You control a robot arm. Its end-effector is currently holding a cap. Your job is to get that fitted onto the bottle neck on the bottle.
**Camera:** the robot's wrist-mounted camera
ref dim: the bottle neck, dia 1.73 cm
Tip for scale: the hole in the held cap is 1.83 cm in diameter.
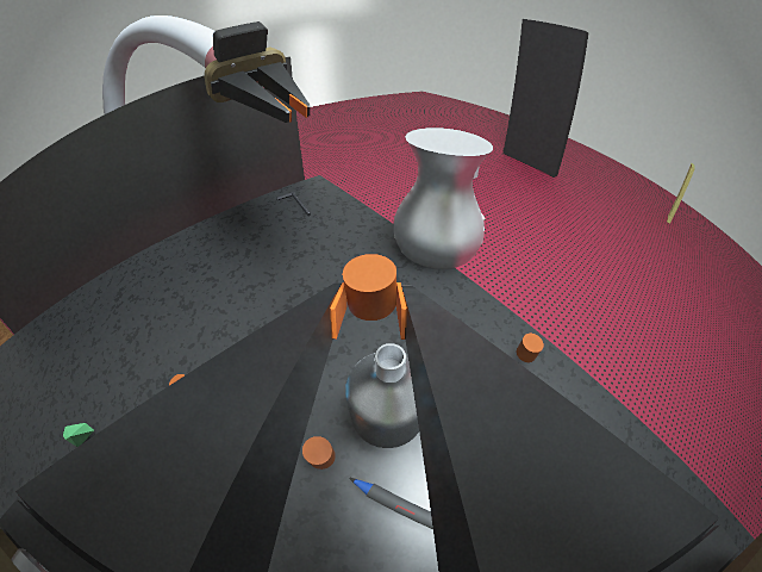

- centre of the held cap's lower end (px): x=372, y=301
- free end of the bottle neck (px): x=390, y=356
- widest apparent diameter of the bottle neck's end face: 32 px
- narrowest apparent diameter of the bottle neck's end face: 27 px
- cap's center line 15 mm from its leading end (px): x=369, y=276
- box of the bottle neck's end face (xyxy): [374, 343, 406, 369]
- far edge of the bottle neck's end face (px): x=390, y=343
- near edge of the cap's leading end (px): x=371, y=321
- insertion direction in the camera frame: [0.00, 0.70, 0.71]
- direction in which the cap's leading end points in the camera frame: [0.04, 0.69, 0.72]
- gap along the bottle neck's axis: 44.1 mm
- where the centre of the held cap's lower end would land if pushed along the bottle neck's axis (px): x=374, y=356
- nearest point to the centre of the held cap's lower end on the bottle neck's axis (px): x=392, y=301
